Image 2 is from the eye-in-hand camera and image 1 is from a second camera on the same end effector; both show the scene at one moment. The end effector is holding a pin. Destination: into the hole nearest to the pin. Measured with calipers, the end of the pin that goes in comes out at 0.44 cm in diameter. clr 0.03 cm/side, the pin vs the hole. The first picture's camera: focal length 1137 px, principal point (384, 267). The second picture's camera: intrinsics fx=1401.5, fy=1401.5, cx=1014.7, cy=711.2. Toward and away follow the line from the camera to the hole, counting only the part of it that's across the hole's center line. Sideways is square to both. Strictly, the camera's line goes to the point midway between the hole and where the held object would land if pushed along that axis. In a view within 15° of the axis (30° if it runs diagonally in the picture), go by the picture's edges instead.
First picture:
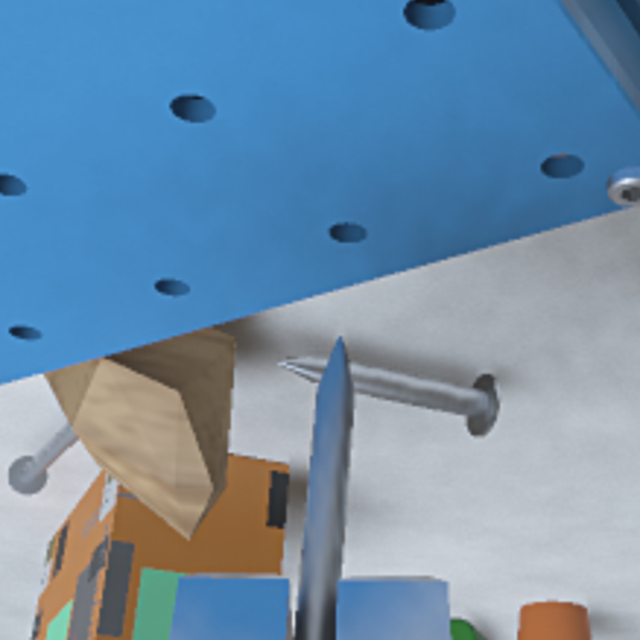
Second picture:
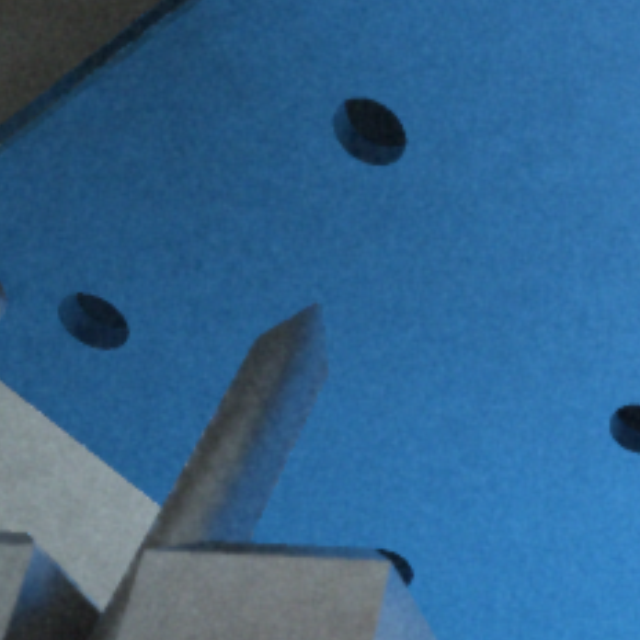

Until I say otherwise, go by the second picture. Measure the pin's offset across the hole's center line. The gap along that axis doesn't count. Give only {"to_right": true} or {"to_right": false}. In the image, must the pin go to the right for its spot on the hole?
{"to_right": false}

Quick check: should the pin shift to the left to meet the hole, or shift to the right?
It should shift to the left.

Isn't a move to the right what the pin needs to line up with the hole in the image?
No

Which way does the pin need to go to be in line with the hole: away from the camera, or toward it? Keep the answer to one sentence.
It needs to go toward the camera.

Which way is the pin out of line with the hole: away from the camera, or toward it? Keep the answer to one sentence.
It is out of line away from the camera.

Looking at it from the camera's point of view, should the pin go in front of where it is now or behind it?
front
